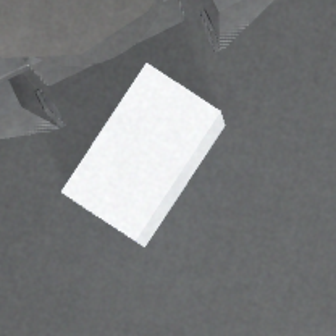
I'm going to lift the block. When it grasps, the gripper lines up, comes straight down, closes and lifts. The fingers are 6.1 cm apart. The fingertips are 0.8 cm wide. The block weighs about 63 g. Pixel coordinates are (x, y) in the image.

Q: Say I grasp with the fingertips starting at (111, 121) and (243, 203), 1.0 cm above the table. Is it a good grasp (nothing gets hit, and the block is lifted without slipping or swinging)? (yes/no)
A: yes
